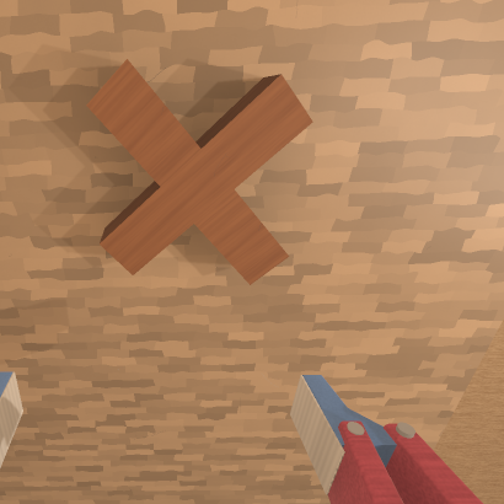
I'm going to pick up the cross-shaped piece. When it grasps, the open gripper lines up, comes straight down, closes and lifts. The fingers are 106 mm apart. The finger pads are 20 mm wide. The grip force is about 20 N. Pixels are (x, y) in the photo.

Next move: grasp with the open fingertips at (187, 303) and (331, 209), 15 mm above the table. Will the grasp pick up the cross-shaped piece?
Yes
